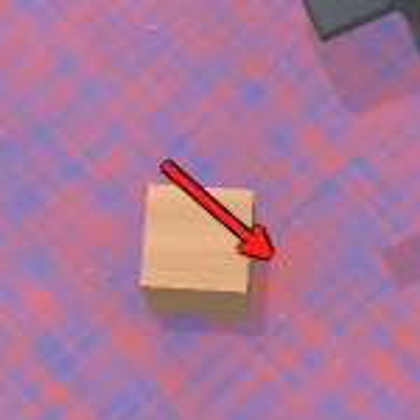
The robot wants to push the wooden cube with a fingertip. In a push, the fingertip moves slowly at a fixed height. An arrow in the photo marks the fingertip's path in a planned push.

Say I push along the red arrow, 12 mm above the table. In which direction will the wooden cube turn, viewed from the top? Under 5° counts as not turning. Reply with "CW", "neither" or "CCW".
CW
